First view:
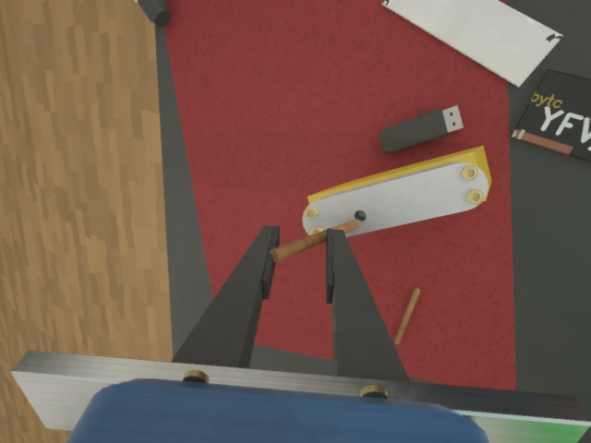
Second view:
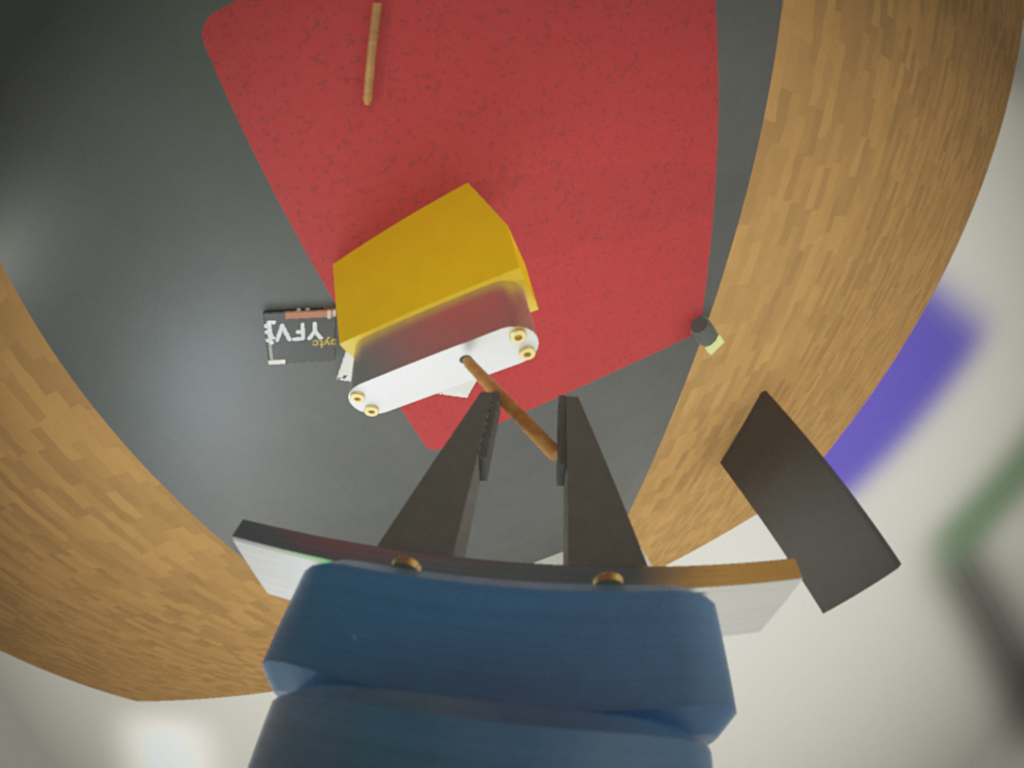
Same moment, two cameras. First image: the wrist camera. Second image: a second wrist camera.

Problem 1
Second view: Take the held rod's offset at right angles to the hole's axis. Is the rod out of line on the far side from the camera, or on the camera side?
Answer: On the camera side, 2.6 mm.
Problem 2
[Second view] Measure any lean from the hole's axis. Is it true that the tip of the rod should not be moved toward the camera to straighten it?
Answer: No
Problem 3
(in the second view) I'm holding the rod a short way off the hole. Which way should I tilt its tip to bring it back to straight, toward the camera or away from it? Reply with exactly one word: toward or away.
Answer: toward
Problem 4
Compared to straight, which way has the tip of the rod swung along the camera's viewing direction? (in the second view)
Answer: Away from the camera
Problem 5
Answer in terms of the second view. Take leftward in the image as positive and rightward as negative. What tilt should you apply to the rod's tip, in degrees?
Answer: -26°
